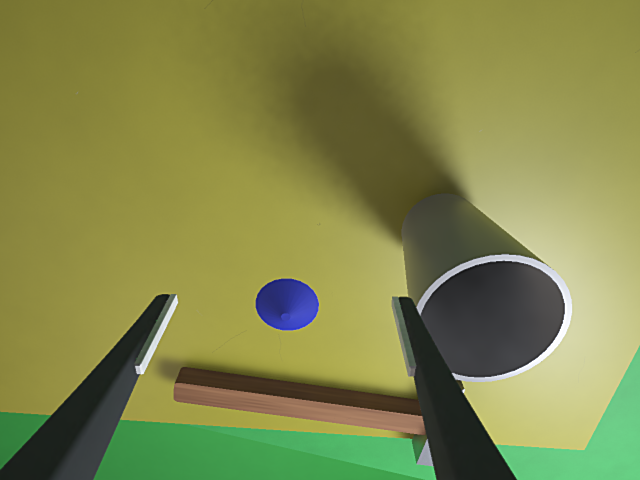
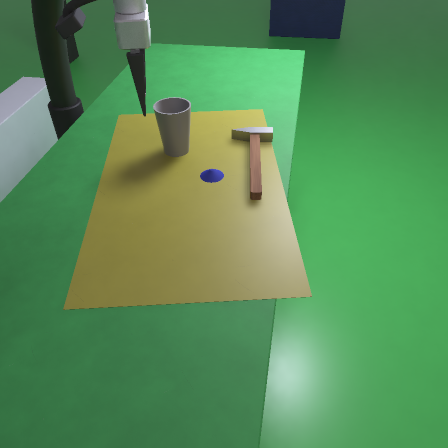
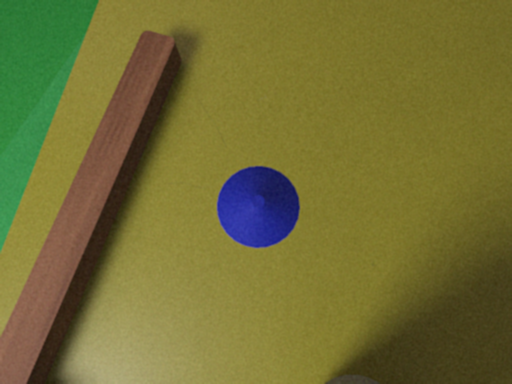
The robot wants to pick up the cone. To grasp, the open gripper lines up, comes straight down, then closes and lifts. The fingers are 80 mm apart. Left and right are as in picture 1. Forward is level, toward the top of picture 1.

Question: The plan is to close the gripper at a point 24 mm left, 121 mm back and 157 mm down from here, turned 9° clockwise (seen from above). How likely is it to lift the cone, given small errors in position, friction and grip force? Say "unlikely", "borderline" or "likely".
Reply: unlikely
